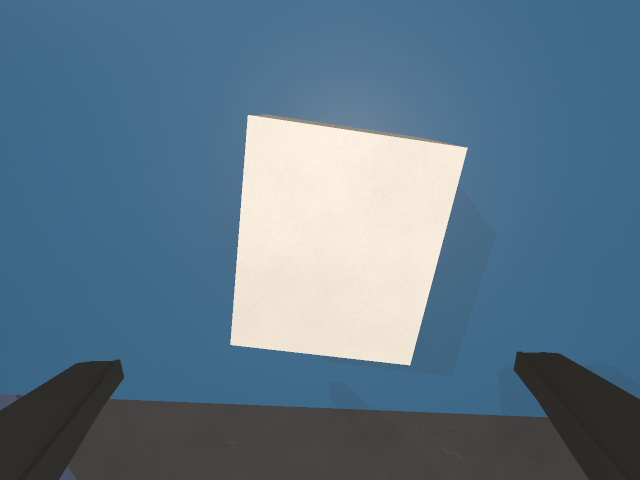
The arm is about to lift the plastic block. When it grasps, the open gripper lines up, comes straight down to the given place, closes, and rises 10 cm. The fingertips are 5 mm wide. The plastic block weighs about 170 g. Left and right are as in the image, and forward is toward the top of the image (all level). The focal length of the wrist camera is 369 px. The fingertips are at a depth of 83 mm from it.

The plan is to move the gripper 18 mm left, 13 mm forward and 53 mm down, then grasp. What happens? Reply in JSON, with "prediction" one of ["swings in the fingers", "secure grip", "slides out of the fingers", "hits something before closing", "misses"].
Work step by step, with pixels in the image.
Open fingertips: [139, 237] and [393, 233]
Their height above the table: 25 mm
Way in: a finger hits the plastic block at [410, 246].
Answer: {"prediction": "hits something before closing"}

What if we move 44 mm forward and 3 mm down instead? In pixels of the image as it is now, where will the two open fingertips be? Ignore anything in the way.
[90, 167] and [545, 160]
